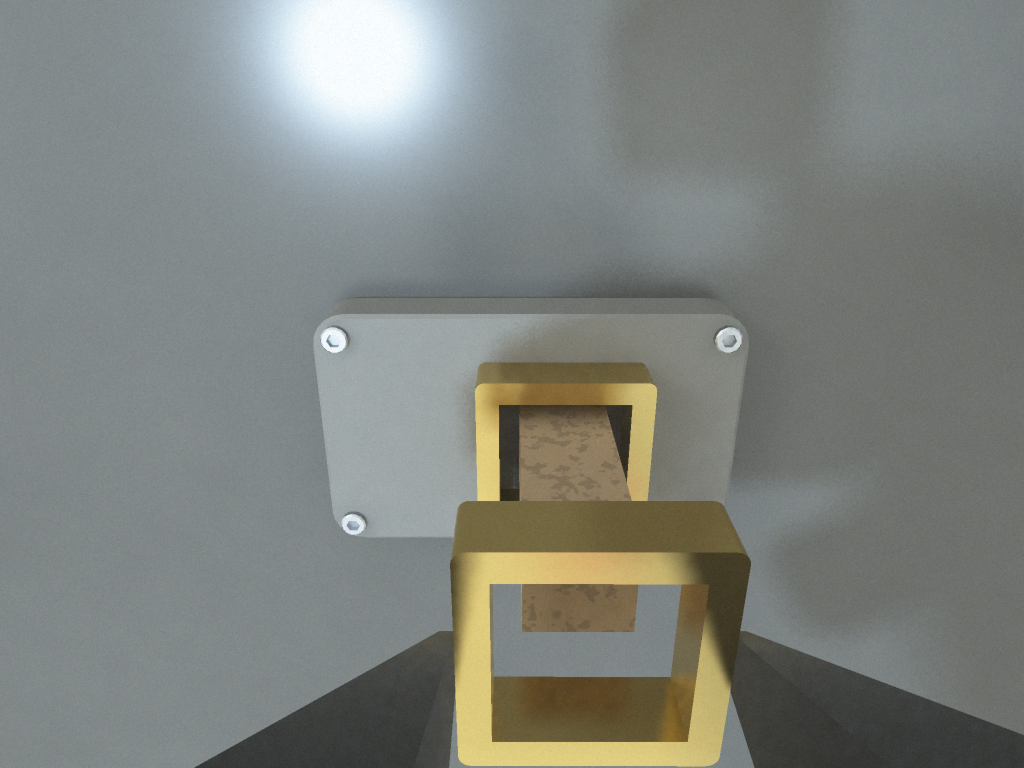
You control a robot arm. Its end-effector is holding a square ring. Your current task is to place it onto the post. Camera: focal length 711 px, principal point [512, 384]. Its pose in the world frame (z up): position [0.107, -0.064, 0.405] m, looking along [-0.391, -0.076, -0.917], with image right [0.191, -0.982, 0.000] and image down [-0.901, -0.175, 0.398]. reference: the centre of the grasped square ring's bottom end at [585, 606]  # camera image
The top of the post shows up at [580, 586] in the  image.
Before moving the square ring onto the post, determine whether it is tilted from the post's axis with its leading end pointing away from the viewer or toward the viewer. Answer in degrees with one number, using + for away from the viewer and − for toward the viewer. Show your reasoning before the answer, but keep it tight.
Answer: If it were straight, the square ring would be seen about 41° from end-on
It's seen about 41° from end-on
Its tail end leans 41 - 41 = 0°
=> 0
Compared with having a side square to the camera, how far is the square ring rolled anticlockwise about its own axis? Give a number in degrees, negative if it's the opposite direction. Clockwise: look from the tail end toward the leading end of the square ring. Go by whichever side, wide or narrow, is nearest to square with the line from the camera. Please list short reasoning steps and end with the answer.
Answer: Across its leading end, its midline runs from [460, 606] to [711, 606]
Square to the camera, that would run from [462, 621] to [712, 592]
So it's rolled about 9° clockwise
=> -9
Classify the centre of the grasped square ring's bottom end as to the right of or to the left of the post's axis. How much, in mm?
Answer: 0.5 mm right
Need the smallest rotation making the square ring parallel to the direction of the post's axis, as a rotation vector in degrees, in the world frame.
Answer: [0, 0, 0]
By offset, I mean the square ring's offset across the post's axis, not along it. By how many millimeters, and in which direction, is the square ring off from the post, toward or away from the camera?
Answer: 3.9 mm toward the camera
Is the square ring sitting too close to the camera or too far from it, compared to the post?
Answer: Too close
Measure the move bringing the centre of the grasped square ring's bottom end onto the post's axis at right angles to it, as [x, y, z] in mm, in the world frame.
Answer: [-3.8, -0.9, 0.0]
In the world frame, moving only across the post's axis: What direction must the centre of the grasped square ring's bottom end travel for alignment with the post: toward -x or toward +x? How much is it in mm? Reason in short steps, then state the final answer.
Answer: Move to the right ≈ -0.5 mm, along [0.33, -0.94, 0.00]
Move away from the viewer ≈ 3.9 mm, along [-0.94, -0.33, 0.00]
x: -0.5 × 0.33 + 3.9 × -0.94 = -3.8 mm
=> 3.8 mm -x
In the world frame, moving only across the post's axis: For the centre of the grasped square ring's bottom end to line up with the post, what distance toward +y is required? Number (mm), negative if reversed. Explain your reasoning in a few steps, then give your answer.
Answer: Move to the right ≈ -0.5 mm, along [0.33, -0.94, 0.00]
Move away from the viewer ≈ 3.9 mm, along [-0.94, -0.33, 0.00]
y: -0.5 × -0.94 + 3.9 × -0.33 = -0.8 mm
=> -0.8
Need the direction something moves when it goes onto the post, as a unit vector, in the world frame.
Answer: [0.00, 0.00, -1.00]
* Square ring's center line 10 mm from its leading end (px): [592, 654]
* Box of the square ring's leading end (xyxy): [456, 499, 726, 699]
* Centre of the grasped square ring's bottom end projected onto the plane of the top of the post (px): [580, 567]
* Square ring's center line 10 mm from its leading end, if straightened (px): [592, 654]
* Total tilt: 0°
